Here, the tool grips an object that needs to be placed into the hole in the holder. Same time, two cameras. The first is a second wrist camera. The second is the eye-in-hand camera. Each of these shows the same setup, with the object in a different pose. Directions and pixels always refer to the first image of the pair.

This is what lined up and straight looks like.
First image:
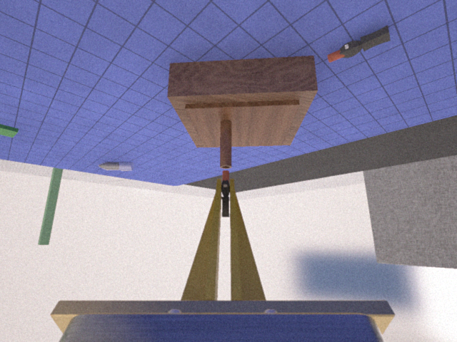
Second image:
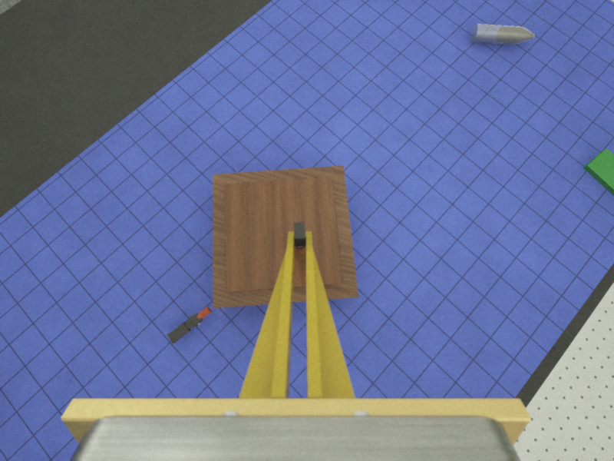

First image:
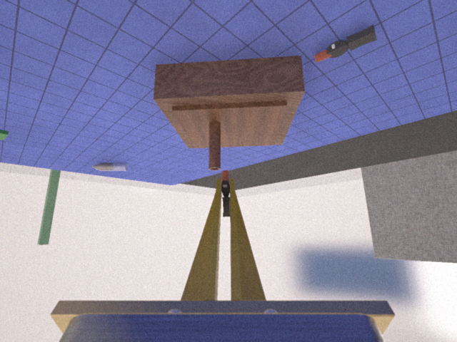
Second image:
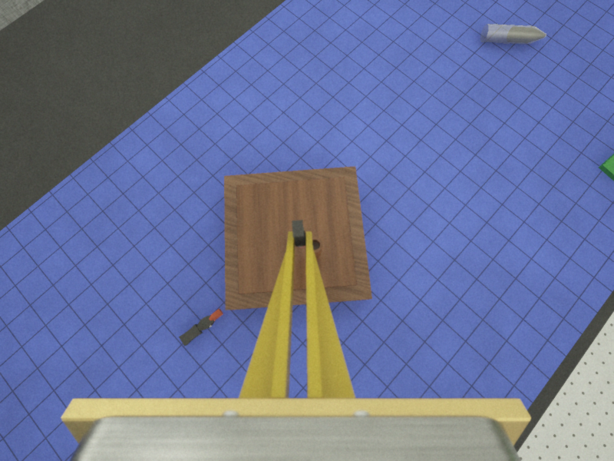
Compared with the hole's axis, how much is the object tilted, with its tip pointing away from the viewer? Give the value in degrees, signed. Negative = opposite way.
-1
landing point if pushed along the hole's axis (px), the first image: (225, 169)
